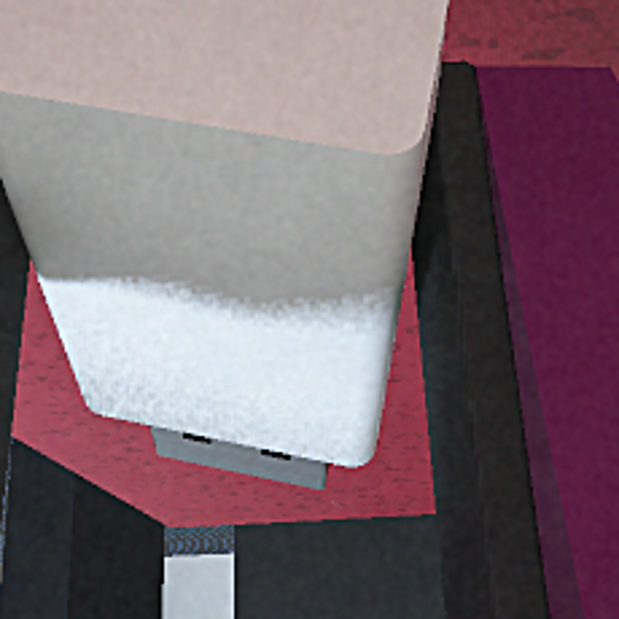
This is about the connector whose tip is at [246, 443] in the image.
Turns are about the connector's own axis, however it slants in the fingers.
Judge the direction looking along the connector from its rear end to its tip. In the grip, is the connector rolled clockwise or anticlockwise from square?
clockwise
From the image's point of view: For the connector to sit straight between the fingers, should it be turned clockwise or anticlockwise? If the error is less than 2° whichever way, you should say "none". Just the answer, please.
anticlockwise
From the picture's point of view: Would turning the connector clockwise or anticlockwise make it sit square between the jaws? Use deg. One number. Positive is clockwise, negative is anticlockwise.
-13
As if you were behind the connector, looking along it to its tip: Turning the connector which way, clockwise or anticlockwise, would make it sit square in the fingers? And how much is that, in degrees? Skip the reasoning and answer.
13° anticlockwise
